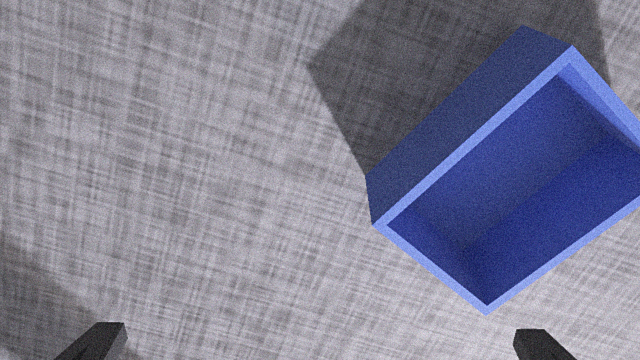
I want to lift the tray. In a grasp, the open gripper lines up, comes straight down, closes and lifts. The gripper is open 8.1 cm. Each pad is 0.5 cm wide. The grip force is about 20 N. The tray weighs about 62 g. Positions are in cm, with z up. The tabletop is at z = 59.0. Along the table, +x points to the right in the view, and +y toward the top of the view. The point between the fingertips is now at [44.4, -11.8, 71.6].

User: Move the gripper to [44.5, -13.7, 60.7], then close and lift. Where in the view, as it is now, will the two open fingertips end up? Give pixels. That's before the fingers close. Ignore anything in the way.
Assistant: [234, 179] and [419, 181]

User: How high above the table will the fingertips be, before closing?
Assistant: 1.7 cm

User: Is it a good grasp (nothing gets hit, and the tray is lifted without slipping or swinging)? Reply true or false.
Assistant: true

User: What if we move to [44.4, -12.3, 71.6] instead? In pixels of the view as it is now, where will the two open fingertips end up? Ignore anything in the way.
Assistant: [130, 346] and [509, 353]
